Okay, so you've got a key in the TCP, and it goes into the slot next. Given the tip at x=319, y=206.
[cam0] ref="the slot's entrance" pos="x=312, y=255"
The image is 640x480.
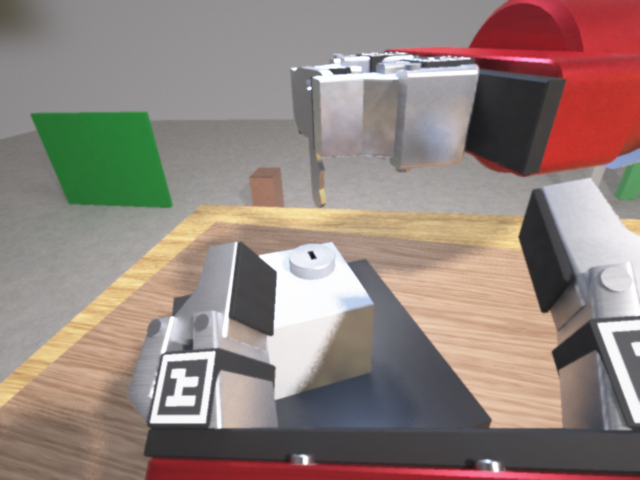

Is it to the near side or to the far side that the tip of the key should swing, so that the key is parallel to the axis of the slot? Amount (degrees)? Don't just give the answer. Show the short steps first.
If it were straight, the key would be seen about 66° from end-on
It's seen about 61° from end-on
Its top leans 66 - 61 = 5° to the near side, so its tip points to the far side
Answer: 5° to the near side
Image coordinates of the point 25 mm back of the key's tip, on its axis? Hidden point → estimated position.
x=316, y=151
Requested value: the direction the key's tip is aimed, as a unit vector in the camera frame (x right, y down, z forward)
[0.05, 0.83, 0.56]
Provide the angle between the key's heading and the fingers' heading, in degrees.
92
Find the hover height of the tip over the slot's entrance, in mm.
23.9
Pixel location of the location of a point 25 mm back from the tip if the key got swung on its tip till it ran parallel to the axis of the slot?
x=317, y=149
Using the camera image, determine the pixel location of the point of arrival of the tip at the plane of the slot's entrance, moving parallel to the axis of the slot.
x=321, y=253
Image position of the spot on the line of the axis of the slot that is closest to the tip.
x=309, y=208
